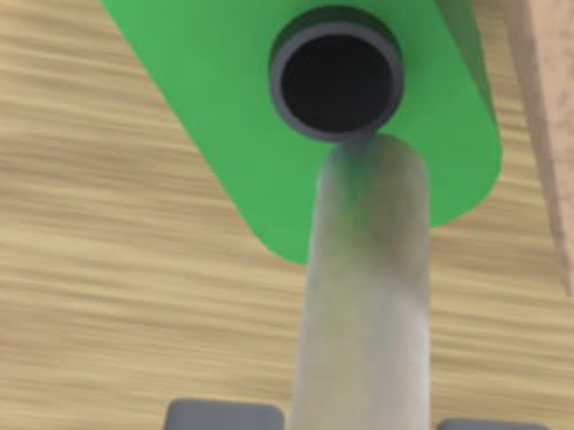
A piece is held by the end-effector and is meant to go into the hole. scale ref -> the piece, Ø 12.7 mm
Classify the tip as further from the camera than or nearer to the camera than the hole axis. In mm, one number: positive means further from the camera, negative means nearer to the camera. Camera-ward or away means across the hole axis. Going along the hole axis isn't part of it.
8.7
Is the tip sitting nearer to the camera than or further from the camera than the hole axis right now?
further
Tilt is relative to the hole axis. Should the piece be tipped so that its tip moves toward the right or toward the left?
Its tip should move toward the left.
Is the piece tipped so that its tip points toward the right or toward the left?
Its tip points toward the right.
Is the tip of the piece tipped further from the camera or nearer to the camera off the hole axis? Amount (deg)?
further, 6.0°
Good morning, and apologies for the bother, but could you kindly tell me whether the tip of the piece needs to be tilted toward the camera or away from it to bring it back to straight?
Toward
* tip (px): (373, 182)
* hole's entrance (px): (336, 84)
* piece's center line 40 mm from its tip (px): (361, 388)
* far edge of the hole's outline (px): (340, 133)
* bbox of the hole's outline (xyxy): [280, 33, 393, 133]
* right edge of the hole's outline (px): (393, 80)
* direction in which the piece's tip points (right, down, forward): [0.03, -0.61, 0.79]
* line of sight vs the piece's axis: 28.2°
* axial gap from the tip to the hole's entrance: 7.2 mm
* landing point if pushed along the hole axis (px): (370, 147)
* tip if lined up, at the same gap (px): (338, 118)
